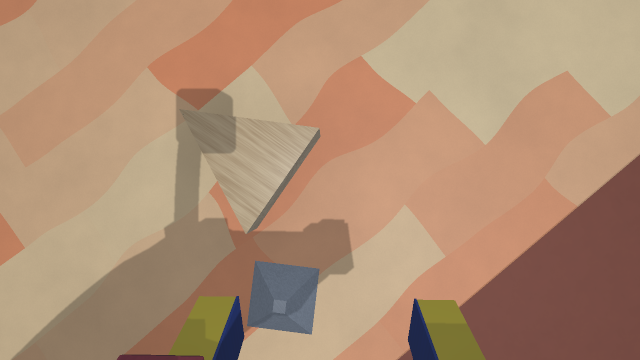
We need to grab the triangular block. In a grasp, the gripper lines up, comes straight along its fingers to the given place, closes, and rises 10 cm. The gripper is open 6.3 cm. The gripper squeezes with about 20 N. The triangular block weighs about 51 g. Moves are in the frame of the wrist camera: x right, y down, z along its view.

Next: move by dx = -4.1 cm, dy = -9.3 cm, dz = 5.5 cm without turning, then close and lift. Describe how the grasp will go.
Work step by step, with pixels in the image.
Open fingertips: (194, 105) and (306, 106)
Their height above the table: 4.2 cm
Way in: clear.
Between the pads: nothing. They close 1.0 cm short of it.
Answer: The fingers miss it, and close on air.

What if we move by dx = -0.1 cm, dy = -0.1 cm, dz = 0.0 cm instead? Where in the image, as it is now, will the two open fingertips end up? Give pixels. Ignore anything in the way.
(239, 315) and (408, 318)

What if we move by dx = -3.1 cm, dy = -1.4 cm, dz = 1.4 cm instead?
(175, 268) and (325, 270)

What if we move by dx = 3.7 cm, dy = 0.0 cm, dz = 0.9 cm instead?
(337, 306) and (495, 309)

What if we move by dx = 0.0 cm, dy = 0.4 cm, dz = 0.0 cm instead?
(241, 326) and (410, 329)

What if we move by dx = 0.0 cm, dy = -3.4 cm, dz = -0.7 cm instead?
(236, 230) and (416, 232)

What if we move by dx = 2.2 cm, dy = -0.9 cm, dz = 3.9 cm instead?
(305, 263) and (430, 264)

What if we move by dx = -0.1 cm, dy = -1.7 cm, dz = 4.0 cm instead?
(260, 247) and (384, 248)
